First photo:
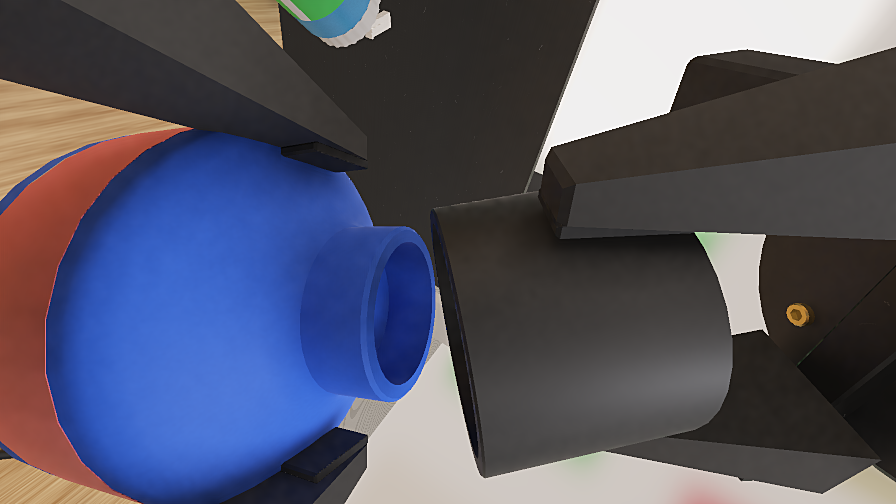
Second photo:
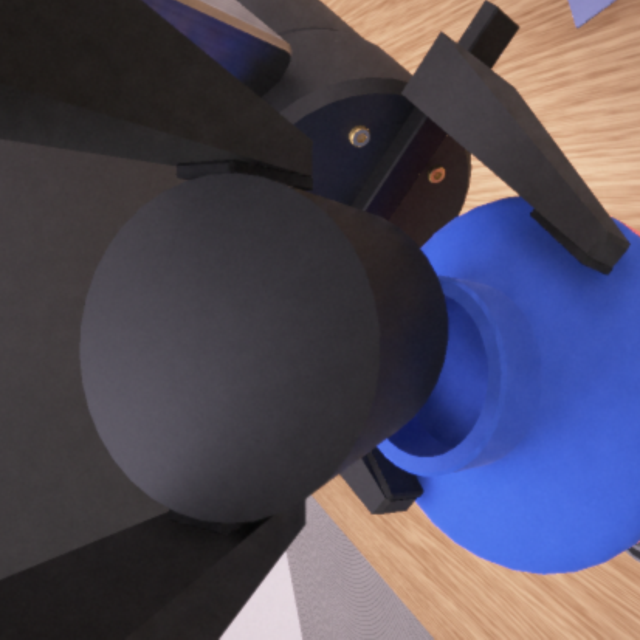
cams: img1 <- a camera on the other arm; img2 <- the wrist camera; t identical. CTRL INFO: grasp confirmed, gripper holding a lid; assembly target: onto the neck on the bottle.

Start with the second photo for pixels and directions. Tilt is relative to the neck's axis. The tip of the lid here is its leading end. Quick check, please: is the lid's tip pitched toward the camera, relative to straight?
No

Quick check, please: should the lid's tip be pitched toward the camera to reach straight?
Yes

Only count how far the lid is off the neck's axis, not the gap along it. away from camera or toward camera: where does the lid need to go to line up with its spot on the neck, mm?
toward camera, 8.9 mm

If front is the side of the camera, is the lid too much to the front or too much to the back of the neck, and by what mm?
Too much to the back, 8.9 mm.

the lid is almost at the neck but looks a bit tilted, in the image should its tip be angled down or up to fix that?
its tip should be angled down.

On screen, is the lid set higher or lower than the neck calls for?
higher

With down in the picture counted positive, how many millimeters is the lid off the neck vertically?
-7.0 mm

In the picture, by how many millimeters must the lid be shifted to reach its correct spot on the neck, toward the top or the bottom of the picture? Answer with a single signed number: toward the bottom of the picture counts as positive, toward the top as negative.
+7.0 mm
